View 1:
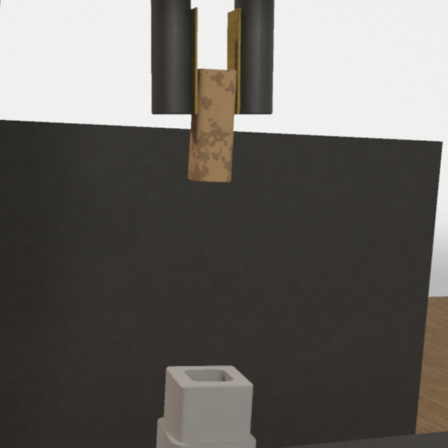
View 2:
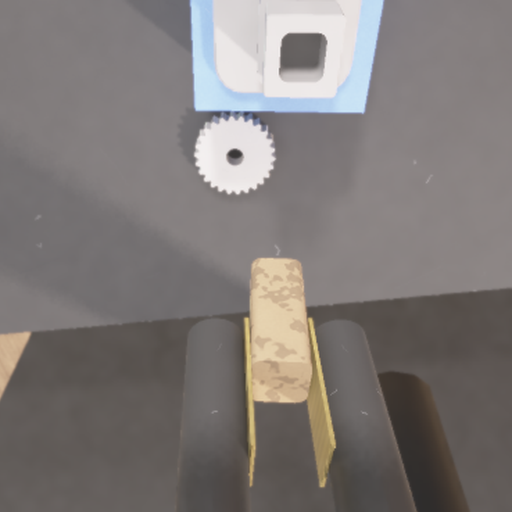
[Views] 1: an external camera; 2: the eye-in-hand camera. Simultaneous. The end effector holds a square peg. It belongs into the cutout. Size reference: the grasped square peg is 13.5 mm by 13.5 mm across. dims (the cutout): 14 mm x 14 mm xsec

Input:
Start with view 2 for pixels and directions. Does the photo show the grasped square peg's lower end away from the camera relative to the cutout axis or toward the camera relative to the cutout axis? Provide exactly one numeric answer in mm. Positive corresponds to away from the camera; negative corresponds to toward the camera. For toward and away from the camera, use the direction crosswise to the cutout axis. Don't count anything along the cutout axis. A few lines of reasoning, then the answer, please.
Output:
View 2: tip at (275, 278), cutout at (302, 58)
View 1: tip at (209, 180), cutout at (208, 375)
Let g be the gap along the axis, d the offset away from view 2's camera, and s the offset to the right in view 2
s ≈ -13.8 mm
In view 2 it looks 50.6 mm out along the axis: 0.27 g + 0.95 d + 0.13 s = 50.6
In view 1 it looks 68.7 mm out along the axis: 0.96 g + 0.24 d - 0.11 s = 68.7
Solving: g = 60.5 mm, d = 38.0 mm
Answer: 38.0

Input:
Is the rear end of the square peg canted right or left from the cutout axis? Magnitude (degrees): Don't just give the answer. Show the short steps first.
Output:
Tip at (275, 278)
30 mm back along its center line: (278, 356)
If it were straight, that would be at (277, 356)
The difference has a component of 0.7 px right
At about 4.28 px/mm, that's 0.7 / 4.28 = 0.2 mm
Its rear end leans asin(0.2 / 30) = 0° that way
Answer: 0 degrees

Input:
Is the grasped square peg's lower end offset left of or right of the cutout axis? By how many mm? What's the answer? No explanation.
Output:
Left, 13.8 mm

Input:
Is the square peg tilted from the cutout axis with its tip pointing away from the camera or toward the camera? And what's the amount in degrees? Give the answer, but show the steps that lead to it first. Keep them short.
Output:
Tip at (275, 278)
30 mm back along its center line: (278, 356)
If it were straight, that would be at (277, 356)
The difference has a component of 0.1 px toward the camera
At about 3.0 px/mm, that's 0.1 / 3.0 = 0.0 mm
Its rear end leans asin(0.0 / 30) = 0° that way
Answer: 0 degrees

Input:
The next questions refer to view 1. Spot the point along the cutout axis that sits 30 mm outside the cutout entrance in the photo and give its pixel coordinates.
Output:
(213, 283)

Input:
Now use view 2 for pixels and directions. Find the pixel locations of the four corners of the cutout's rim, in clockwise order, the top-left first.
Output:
(281, 32), (328, 33), (322, 82), (278, 82)

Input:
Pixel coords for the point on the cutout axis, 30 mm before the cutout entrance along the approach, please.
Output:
(309, 91)

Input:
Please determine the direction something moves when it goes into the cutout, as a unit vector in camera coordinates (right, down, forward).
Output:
[0.05, -0.68, 0.73]

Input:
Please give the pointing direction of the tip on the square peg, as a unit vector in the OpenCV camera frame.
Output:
[0.04, -0.68, 0.73]

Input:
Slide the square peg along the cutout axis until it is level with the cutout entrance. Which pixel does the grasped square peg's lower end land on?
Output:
(271, 177)

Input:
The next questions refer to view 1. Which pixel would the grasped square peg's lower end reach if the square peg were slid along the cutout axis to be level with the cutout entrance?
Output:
(200, 345)
